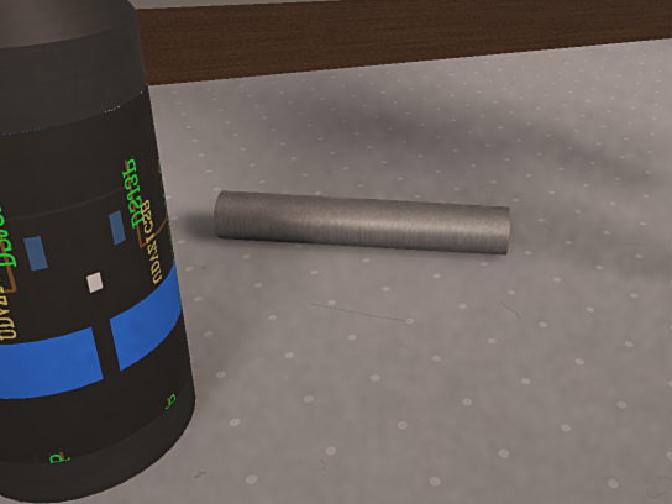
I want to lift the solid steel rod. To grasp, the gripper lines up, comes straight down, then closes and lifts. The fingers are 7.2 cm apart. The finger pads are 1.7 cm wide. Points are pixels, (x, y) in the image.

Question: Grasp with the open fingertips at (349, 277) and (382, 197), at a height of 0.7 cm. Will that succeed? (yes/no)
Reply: yes
